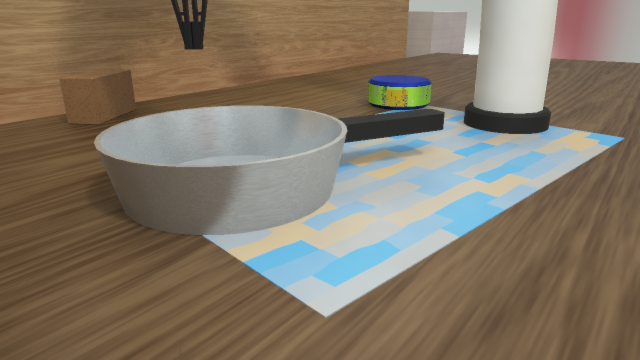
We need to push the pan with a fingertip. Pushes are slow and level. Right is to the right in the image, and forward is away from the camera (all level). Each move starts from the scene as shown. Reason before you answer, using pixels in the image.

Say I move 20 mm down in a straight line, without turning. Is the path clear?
Path of the gripper's tip: (194, 49) to (196, 72)
Height above the table: 90 mm to 70 mm
Nothing is in the way.
Answer: Yes.

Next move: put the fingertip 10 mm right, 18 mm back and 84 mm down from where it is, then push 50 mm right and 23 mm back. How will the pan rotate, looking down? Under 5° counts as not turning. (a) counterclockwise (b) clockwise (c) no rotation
Center of mass: (238, 168)
Path: (209, 147) to (261, 154)
Looking along the push, its line passes 61 mm left of the center of mass.
Pushing on the left turns it clockwise.
Answer: b

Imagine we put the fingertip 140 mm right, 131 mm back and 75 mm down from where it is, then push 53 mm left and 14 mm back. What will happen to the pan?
Center of mass: (238, 168)
Path: (365, 180) to (283, 188)
Looking along the push, its line passes 49 mm left of the center of mass.
Pushing on the left turns it clockwise.
Answer: It slides, and turns clockwise by about 20° (seen from above).

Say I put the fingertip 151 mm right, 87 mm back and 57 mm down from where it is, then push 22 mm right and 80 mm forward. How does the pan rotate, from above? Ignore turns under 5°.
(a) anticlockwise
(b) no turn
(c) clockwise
Center of mass: (238, 168)
Path: (374, 136) to (388, 113)
Looking along the push, its line passes 91 mm right of the center of mass.
Pushing on the right turns it counterclockwise.
Answer: a

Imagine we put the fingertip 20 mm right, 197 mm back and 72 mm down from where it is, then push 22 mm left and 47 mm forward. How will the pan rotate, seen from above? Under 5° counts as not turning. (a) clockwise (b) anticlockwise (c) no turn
Center of mass: (238, 168)
Path: (149, 220) to (140, 188)
Looking along the push, its line passes 68 mm left of the center of mass.
Pushing on the left turns it clockwise.
Answer: a
